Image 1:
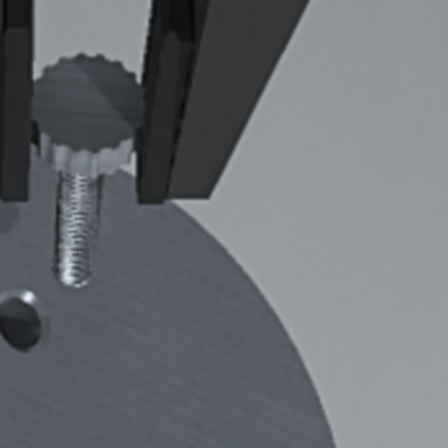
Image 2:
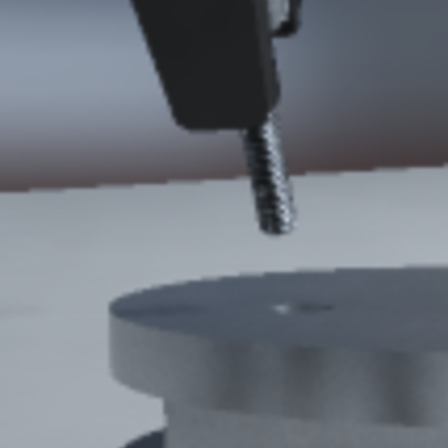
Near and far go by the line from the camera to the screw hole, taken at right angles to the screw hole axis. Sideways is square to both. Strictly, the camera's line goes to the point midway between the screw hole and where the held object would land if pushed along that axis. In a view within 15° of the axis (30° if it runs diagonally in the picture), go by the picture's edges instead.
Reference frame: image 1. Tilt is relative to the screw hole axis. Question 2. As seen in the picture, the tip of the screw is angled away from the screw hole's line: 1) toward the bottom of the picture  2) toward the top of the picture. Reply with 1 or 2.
1
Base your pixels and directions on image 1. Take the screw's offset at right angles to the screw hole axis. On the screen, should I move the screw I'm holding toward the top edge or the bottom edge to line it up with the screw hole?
bottom
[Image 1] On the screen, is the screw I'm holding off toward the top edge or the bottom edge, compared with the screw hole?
top
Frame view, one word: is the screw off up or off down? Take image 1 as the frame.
up
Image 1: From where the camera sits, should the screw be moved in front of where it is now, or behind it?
in front
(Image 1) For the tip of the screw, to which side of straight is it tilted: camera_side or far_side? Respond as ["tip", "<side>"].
["tip", "far_side"]
